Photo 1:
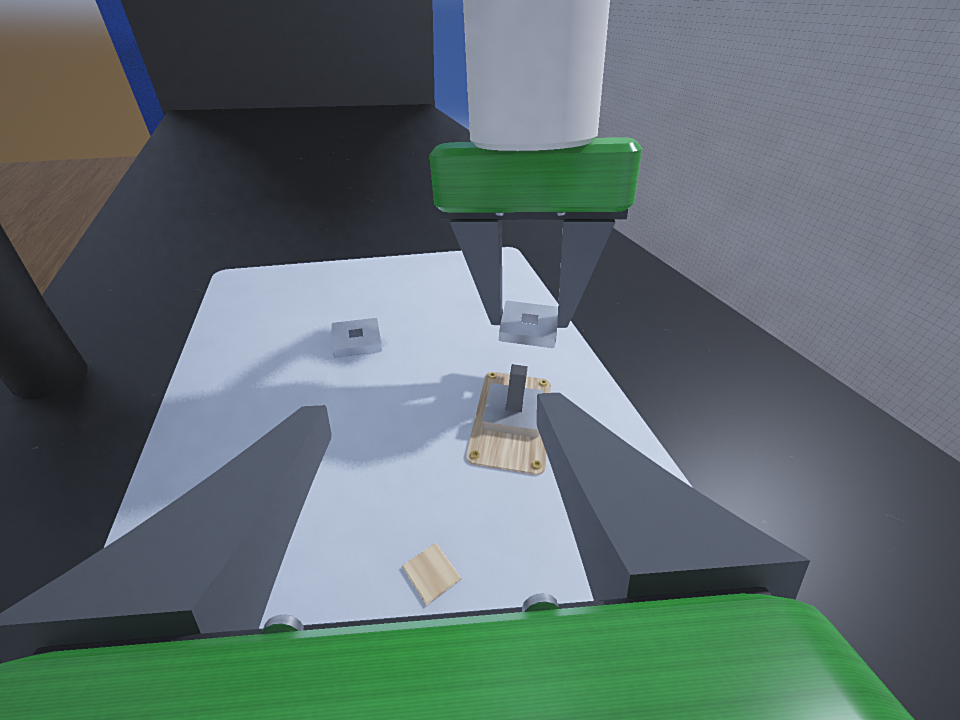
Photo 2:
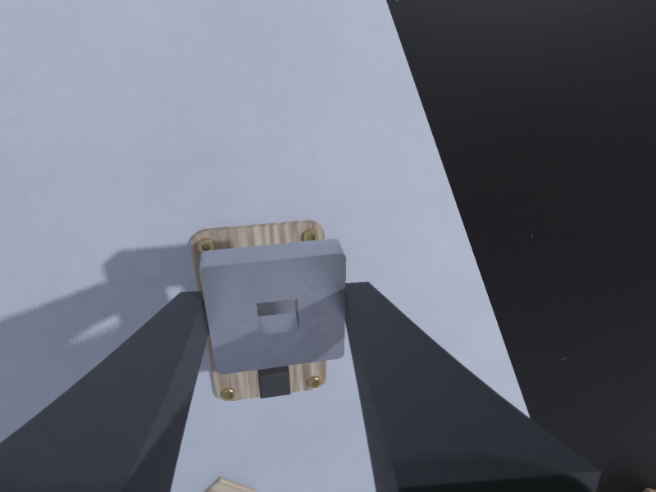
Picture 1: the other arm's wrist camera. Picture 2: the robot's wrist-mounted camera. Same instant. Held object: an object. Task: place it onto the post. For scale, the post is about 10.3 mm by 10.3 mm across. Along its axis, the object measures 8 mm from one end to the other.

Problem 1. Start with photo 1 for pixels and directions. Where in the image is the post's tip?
(519, 369)
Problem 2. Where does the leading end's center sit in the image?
(528, 328)
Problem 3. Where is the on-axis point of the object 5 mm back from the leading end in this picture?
(529, 322)
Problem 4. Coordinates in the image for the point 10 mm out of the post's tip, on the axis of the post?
(520, 357)
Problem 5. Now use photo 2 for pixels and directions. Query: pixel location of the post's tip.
(274, 386)
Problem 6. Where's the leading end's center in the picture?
(275, 299)
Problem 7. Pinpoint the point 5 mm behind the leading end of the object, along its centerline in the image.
(277, 310)
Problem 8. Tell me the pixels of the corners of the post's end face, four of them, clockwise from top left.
(260, 378), (287, 374), (289, 394), (262, 398)
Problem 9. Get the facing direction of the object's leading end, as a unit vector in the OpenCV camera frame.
[-0.18, -0.51, 0.84]
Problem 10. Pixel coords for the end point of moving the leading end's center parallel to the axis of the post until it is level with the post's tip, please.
(274, 289)
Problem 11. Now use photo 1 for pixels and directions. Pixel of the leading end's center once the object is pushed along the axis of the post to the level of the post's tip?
(527, 333)
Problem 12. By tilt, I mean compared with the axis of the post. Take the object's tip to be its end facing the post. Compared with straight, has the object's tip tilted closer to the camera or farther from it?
Farther from the camera.
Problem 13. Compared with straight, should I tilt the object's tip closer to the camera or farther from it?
Closer to the camera.
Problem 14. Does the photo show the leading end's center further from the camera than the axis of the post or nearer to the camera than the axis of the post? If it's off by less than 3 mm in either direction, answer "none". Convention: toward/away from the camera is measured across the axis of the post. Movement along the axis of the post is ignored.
Further
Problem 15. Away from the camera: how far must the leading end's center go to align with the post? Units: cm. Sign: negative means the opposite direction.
-3.89
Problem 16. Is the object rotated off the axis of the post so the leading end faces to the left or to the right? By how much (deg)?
0.0 deg
